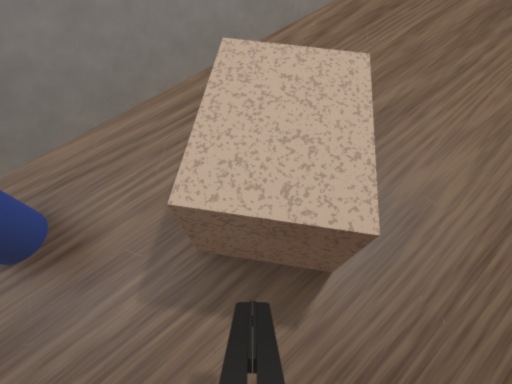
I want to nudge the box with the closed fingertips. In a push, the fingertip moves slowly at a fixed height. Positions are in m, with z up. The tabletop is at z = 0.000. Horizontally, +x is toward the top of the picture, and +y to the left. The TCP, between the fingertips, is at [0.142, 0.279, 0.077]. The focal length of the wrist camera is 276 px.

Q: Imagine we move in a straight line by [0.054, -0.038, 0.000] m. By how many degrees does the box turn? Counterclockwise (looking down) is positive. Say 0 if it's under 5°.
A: 9

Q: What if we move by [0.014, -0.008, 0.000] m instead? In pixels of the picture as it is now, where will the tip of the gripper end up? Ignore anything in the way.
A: [268, 279]

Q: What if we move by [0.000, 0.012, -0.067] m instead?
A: [236, 315]

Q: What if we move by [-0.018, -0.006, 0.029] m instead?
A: [268, 351]

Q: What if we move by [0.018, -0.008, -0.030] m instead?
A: [266, 280]

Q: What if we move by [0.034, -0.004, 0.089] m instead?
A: [269, 146]

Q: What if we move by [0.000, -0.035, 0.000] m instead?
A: [322, 307]

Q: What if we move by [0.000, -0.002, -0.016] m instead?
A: [256, 310]

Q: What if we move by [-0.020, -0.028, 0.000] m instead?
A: [311, 354]
